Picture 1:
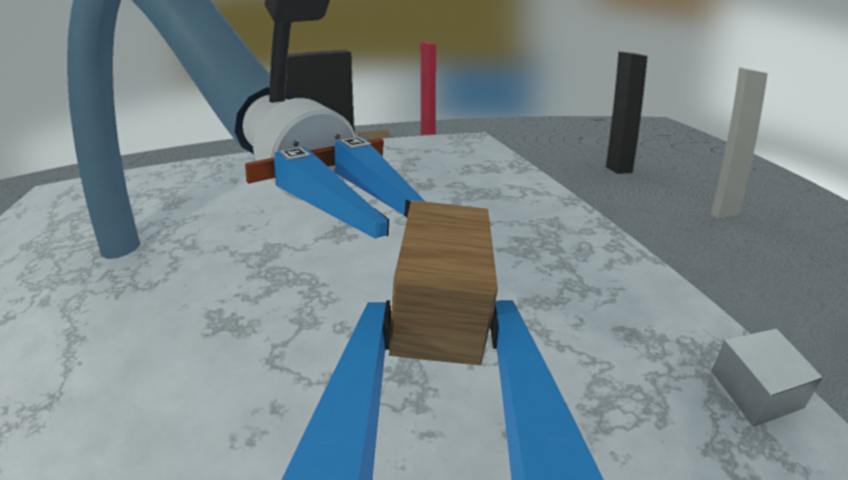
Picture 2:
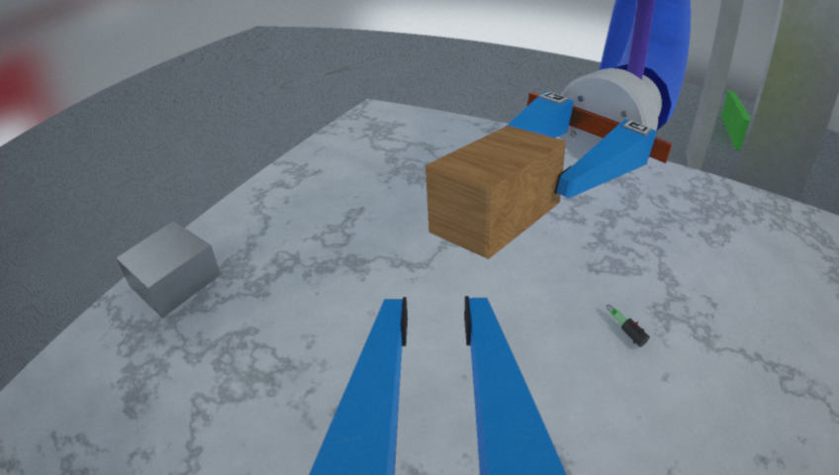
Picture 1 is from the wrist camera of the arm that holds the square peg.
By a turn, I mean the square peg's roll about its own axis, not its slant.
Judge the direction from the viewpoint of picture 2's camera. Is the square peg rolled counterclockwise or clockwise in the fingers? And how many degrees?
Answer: Counterclockwise, 7 degrees

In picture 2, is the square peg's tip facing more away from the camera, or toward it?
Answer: Toward

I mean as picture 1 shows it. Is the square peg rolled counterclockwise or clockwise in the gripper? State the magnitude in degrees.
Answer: Clockwise, 7 degrees
